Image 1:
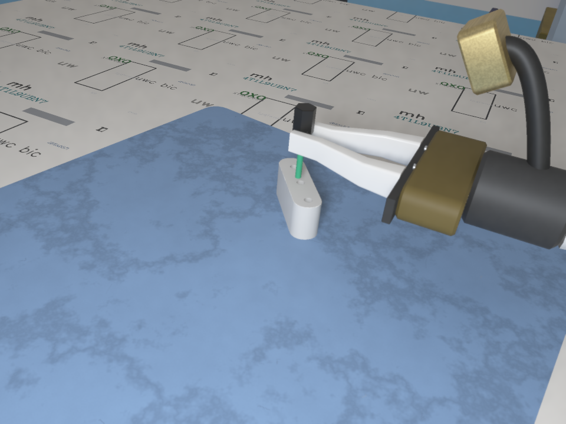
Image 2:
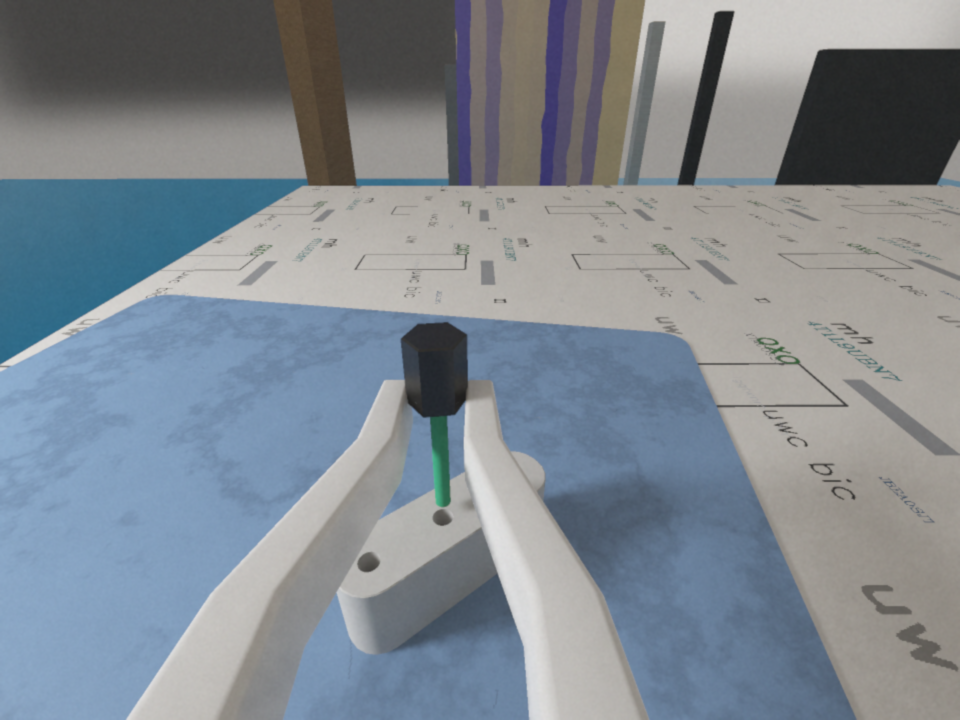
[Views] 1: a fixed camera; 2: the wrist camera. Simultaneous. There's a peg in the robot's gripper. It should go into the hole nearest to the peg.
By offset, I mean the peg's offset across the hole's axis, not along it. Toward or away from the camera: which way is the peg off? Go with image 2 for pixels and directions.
Away from the camera
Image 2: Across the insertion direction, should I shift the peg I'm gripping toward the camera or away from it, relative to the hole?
I should shift it toward the camera.
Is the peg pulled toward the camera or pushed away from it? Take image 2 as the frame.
pushed
